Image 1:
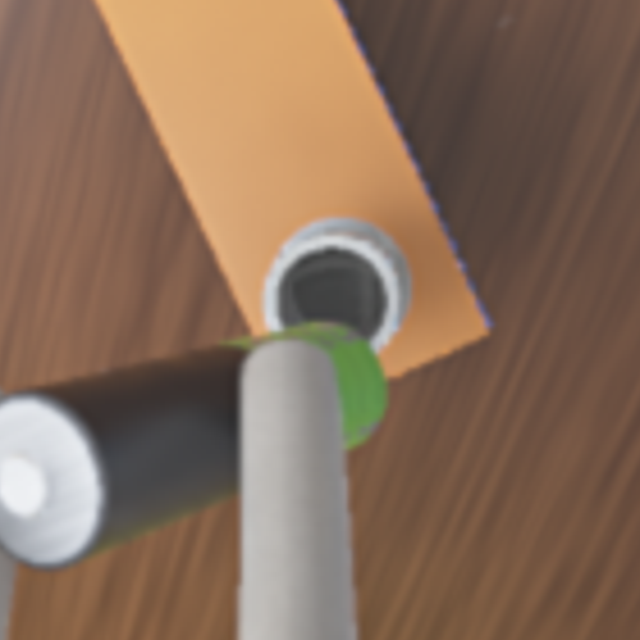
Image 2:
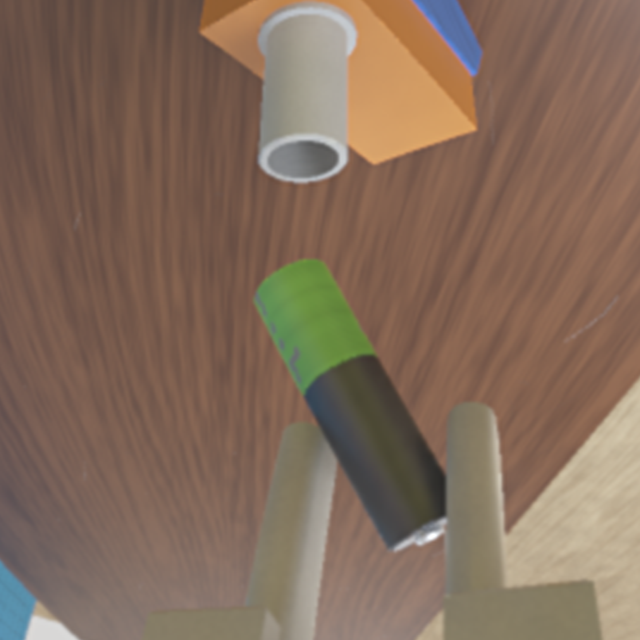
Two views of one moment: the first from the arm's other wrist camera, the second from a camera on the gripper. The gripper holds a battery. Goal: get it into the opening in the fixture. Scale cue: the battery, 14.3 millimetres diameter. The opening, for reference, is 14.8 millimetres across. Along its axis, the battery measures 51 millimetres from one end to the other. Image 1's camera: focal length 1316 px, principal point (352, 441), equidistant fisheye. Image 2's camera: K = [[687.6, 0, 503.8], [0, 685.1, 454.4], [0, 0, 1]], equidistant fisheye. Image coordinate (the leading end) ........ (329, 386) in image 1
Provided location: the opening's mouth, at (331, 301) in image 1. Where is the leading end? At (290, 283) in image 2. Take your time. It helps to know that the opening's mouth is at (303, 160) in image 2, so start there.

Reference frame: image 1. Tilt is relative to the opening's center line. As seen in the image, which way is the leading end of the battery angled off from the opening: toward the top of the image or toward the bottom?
top
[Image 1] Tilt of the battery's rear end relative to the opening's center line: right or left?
Left
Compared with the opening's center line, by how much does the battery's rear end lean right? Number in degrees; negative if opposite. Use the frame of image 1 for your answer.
-25
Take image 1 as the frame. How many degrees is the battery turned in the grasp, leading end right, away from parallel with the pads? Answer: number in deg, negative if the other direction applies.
25
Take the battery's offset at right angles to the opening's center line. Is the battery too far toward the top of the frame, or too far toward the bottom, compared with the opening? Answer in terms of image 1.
Too far toward the bottom
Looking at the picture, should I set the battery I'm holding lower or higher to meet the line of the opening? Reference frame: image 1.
higher
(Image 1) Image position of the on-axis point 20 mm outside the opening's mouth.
(324, 313)
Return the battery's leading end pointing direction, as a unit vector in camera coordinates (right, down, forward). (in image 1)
[0.44, -0.19, 0.88]
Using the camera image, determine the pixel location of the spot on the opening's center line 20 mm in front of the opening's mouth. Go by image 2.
(303, 247)
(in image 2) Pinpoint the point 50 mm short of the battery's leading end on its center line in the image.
(428, 531)
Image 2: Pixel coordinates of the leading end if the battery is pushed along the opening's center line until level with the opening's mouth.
(291, 142)
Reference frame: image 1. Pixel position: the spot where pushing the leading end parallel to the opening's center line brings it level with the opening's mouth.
(339, 356)
